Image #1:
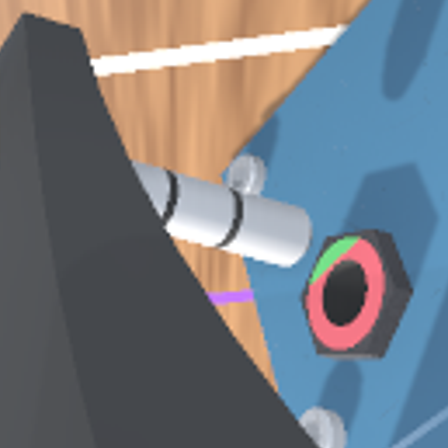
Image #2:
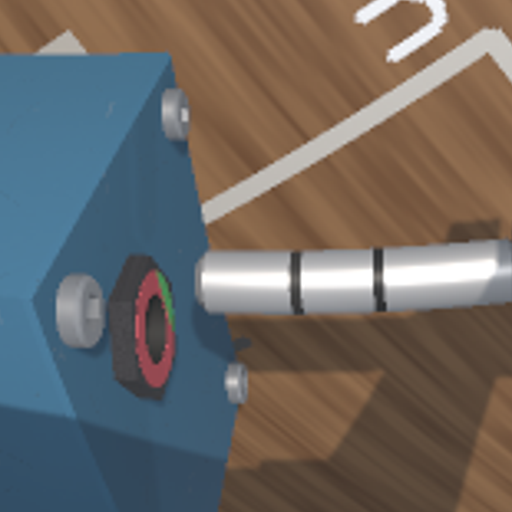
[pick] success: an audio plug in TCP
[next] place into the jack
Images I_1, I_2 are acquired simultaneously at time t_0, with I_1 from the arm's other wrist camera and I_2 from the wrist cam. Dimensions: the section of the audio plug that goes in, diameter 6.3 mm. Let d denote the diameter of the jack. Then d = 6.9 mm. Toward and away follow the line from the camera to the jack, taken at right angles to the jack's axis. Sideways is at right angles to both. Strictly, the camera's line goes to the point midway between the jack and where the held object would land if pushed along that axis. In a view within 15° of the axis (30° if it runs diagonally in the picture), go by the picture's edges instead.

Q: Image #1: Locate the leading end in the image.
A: x=298, y=238
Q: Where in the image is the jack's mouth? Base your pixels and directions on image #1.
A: x=344, y=292
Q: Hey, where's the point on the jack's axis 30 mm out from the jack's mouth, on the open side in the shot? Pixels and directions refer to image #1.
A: x=73, y=226
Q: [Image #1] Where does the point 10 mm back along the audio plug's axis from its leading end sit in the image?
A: x=215, y=215
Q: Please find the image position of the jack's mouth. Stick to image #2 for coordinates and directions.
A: x=155, y=328
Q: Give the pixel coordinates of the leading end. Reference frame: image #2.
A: x=199, y=281
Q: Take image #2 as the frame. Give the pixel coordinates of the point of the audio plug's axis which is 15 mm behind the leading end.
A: x=358, y=281
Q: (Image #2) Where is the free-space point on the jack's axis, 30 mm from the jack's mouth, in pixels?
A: x=496, y=312
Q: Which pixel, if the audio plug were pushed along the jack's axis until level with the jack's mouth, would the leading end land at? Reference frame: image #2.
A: x=169, y=281
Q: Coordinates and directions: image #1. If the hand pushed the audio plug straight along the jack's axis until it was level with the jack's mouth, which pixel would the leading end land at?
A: x=323, y=244
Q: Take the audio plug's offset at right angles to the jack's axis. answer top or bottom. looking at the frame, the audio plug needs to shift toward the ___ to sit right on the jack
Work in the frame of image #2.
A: bottom
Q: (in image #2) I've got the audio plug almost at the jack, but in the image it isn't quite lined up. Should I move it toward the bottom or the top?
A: bottom
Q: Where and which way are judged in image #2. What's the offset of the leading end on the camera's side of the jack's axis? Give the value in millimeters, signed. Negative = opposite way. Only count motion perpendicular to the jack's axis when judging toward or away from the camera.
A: -4.6
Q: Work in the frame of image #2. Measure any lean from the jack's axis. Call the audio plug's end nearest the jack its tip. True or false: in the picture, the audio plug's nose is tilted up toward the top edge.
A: True
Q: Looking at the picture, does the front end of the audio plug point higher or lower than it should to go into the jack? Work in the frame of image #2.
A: higher
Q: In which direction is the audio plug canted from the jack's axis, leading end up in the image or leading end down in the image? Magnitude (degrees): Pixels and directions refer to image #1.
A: 1° down
